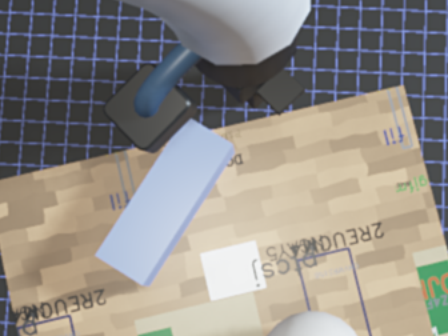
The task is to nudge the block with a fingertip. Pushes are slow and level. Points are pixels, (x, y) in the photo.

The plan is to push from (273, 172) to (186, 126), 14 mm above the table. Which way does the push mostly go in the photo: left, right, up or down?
left

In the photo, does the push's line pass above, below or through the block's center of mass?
Above it

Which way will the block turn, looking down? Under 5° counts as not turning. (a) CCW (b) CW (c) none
a
